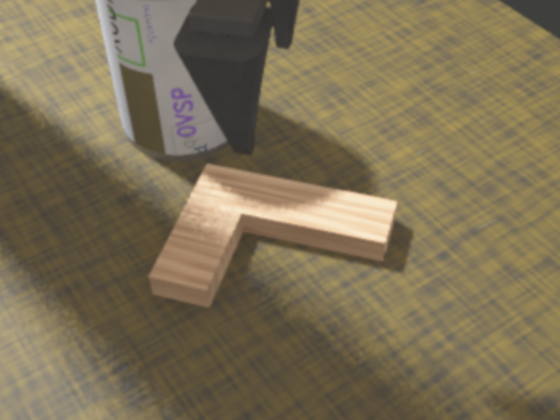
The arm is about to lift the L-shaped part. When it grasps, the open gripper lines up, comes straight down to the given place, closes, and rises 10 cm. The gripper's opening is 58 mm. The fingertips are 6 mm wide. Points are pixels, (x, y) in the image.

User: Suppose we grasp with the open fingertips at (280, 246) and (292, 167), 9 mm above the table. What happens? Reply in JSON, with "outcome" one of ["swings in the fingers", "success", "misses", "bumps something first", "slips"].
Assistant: {"outcome": "success"}
